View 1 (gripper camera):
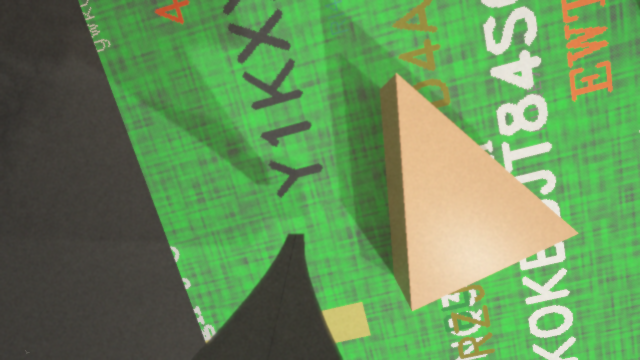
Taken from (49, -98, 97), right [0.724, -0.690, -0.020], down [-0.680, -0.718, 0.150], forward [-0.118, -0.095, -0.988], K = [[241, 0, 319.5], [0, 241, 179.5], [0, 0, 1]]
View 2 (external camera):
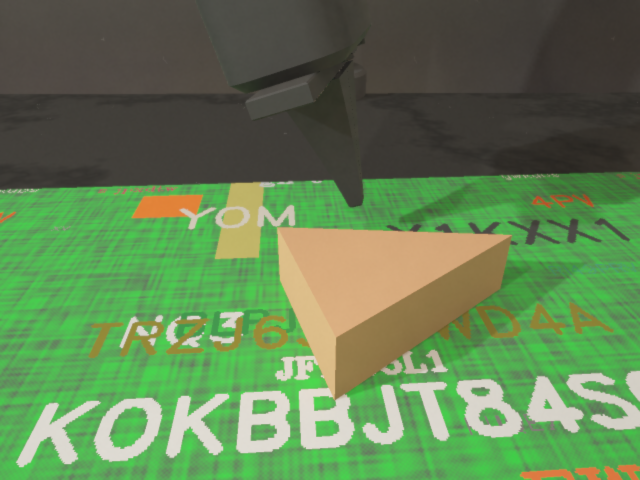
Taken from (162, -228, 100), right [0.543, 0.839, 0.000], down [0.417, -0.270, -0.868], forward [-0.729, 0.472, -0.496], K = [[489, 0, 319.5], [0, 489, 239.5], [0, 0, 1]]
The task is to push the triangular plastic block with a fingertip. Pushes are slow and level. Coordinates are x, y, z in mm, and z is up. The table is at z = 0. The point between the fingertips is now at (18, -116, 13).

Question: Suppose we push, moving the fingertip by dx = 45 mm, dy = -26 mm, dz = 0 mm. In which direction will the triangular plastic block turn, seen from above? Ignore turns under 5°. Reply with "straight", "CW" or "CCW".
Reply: straight

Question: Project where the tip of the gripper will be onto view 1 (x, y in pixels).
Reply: (438, 207)

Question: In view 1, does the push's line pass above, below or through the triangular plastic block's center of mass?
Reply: Through it
